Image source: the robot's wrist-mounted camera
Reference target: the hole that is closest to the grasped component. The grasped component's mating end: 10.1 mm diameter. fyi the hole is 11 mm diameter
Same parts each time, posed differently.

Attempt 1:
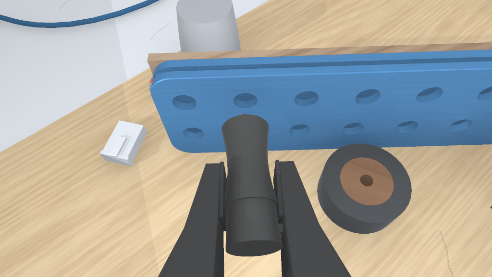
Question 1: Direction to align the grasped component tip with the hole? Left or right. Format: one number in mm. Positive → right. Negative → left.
0.6
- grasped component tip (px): [244, 116]
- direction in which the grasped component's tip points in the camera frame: [-0.06, -0.83, 0.56]

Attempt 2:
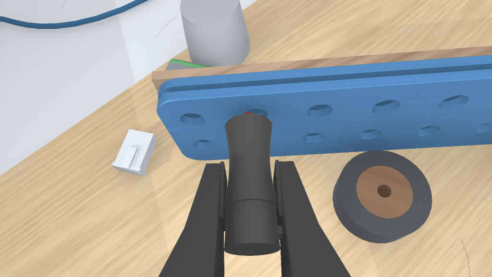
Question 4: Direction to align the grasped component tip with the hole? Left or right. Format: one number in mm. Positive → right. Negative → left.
3.0
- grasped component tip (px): [248, 114]
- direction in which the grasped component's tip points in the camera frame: [-0.02, -0.86, 0.52]
